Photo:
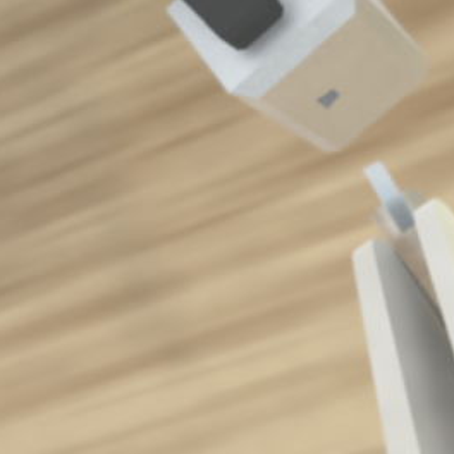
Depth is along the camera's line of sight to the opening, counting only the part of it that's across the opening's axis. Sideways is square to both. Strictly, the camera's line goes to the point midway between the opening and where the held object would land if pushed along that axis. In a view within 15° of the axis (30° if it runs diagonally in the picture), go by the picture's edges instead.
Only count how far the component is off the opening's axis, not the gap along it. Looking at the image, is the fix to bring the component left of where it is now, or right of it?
The fix is to bring it right.
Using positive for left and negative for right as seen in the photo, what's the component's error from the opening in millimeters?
+1.0 mm
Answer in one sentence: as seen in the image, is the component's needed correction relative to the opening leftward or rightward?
Its needed correction is rightward.
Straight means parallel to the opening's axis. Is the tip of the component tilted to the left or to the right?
The tip is tilted to the right.
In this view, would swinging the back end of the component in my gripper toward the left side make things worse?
Yes
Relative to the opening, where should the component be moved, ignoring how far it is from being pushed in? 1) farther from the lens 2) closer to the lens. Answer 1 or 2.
2
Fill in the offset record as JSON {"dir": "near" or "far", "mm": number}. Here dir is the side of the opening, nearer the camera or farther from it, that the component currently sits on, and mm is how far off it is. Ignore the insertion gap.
{"dir": "far", "mm": 1.6}
